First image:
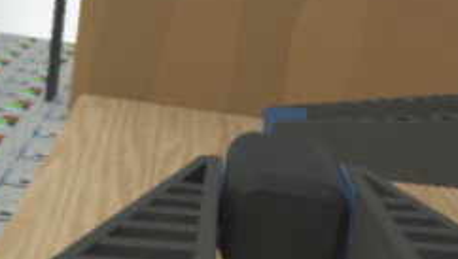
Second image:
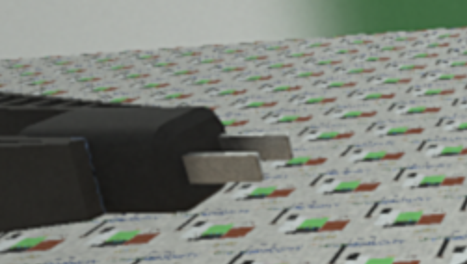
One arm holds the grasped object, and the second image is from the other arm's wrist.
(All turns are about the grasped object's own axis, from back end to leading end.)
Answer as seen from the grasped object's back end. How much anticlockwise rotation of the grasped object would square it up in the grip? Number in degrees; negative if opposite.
5
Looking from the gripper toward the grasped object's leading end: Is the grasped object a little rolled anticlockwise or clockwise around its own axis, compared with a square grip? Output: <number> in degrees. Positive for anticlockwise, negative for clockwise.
-5
